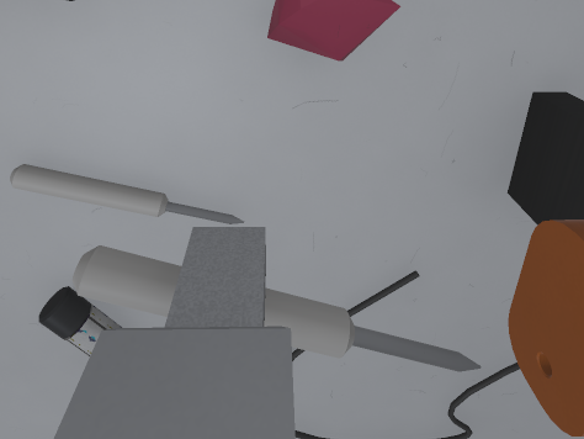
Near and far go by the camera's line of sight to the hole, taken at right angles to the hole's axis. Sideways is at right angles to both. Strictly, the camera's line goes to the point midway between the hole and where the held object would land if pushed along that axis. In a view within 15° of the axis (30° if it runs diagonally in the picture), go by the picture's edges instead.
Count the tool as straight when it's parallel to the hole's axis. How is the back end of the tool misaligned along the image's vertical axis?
Tilted up
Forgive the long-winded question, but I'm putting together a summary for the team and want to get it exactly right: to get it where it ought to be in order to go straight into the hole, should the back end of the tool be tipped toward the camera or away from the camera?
Away
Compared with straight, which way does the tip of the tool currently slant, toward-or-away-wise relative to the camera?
Away from the camera
